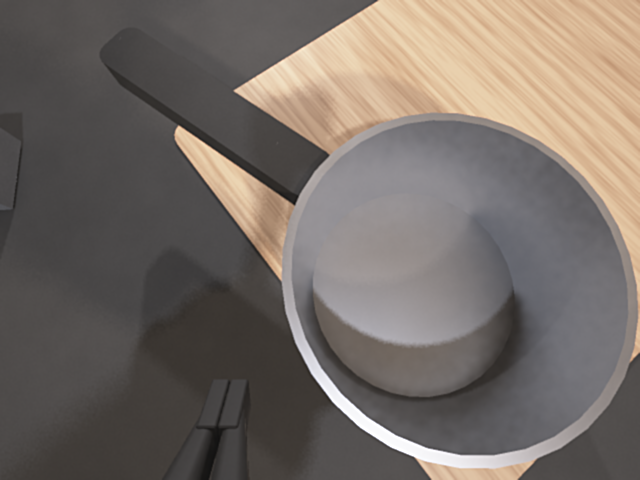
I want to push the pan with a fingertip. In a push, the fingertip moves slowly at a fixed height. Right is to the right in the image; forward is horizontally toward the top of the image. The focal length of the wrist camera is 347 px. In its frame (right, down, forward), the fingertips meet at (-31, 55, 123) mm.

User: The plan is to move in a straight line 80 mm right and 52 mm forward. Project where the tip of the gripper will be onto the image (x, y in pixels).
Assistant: (442, 252)

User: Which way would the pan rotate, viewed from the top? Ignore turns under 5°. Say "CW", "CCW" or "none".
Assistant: none

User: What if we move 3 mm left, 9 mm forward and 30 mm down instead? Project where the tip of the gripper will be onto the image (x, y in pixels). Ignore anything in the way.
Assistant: (242, 361)

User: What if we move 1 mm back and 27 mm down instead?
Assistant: (246, 386)
